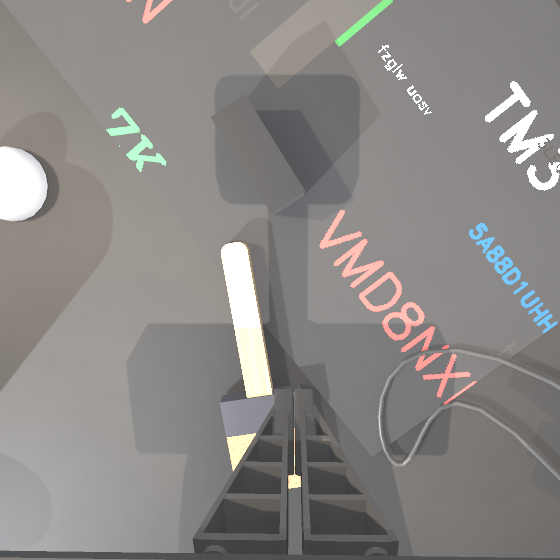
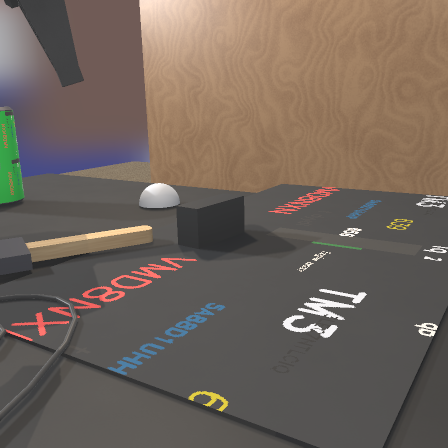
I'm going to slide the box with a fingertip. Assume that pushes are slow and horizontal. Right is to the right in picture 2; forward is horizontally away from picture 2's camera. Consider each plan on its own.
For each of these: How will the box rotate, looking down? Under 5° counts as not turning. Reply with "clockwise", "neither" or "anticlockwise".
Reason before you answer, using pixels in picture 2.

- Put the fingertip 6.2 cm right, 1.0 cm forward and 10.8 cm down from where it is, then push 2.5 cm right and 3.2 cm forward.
Center of mass: (212, 219)
Path: (165, 218) to (198, 209)
The line of the push goes through the center of mass.
That leaves almost no lever to turn it.
Answer: neither

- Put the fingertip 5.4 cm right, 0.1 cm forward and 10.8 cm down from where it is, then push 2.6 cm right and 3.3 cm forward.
Center of mass: (212, 219)
Path: (154, 221) to (189, 211)
The line of the push goes through the center of mass.
That leaves almost no lever to turn it.
Answer: neither

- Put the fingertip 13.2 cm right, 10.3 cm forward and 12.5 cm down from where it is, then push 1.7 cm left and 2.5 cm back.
Center of mass: (212, 219)
Path: (246, 211) to (230, 217)
Looking along the push, its line passes 0.2 cm left of the center of mass.
That leaves almost no lever to turn it.
Answer: neither

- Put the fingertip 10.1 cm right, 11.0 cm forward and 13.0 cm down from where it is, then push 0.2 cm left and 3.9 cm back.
Center of mass: (212, 219)
Path: (215, 215) to (213, 225)
The line of the push goes through the center of mass.
The fingertip meets that side 54° from head-on, so it slides along it, and the force ends up left of the center of mass.
That turns it clockwise.
Answer: clockwise

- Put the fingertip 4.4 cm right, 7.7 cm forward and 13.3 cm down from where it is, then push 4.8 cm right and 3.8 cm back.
Center of mass: (212, 219)
Path: (157, 228) to (205, 237)
Looking along the push, its line passes 1.8 cm right of the center of mass.
Pushing on the right turns it counterclockwise.
Answer: anticlockwise

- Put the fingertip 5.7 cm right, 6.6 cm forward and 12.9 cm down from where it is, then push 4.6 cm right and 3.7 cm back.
Center of mass: (212, 219)
Path: (169, 226) to (217, 235)
Looking along the push, its line passes 1.8 cm right of the center of mass.
Pushing on the right turns it counterclockwise.
Answer: anticlockwise

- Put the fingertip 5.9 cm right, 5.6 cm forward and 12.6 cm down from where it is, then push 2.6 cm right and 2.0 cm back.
Center of mass: (212, 219)
Path: (169, 225) to (196, 230)
Looking along the push, its line passes 2.4 cm right of the center of mass.
Pushing on the right turns it counterclockwise.
Answer: anticlockwise

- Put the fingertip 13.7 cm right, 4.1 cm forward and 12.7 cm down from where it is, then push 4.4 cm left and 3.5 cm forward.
Center of mass: (212, 219)
Path: (255, 229) to (207, 221)
Looking along the push, its line passes 1.2 cm right of the center of mass.
Pushing on the right turns it counterclockwise.
Answer: anticlockwise
